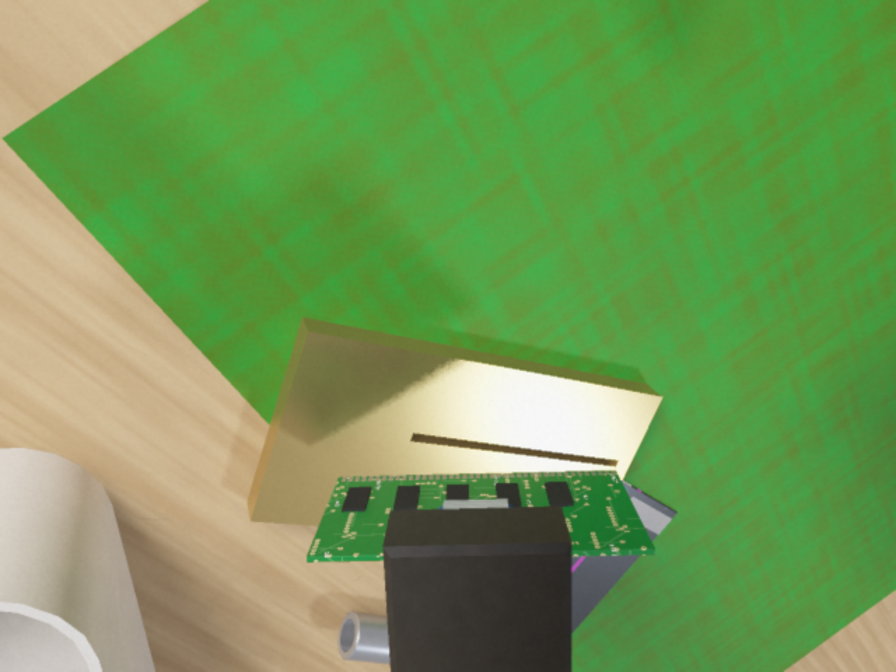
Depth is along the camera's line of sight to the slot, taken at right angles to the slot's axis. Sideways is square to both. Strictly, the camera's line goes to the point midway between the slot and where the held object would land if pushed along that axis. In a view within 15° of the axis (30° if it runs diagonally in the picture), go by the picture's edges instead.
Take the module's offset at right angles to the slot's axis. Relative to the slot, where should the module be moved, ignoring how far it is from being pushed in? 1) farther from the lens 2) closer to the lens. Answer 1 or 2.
1

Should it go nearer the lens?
No

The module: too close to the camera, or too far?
Too close

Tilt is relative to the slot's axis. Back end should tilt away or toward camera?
away

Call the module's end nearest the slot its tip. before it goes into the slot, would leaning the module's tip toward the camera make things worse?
no

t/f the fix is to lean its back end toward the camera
false

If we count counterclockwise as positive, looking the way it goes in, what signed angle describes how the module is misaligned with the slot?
21°

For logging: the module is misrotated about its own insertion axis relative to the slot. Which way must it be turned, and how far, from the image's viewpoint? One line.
clockwise 21 degrees

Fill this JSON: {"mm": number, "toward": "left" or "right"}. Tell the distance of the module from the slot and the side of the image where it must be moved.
{"mm": 16.4, "toward": "right"}

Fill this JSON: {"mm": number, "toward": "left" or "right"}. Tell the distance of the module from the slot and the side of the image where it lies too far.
{"mm": 16.4, "toward": "left"}

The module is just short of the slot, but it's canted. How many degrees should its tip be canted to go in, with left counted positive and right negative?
+11°

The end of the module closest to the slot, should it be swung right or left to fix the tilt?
It should be swung left.
